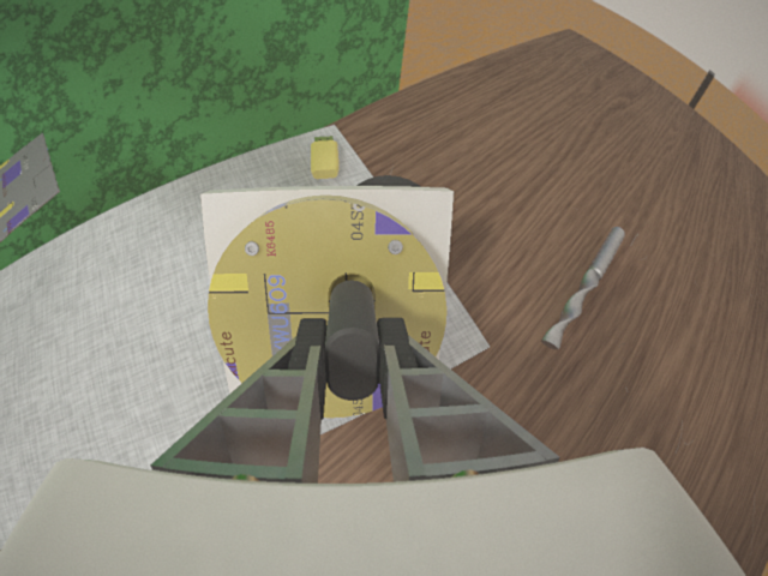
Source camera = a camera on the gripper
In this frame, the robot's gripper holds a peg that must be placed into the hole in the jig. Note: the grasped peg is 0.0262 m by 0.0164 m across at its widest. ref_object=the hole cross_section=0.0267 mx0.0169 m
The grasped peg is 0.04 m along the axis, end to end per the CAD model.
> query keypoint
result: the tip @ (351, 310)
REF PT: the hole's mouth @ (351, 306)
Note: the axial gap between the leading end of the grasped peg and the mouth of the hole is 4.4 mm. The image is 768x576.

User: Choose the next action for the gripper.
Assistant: It's lined up and straight, so slide it straight in.
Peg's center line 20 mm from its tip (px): (352, 335)
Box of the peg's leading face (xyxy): [333, 282, 370, 337]
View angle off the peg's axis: 25°
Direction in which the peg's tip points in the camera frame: [-0.08, -0.37, 0.93]
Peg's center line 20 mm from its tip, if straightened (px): (352, 335)
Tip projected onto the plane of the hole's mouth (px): (351, 306)
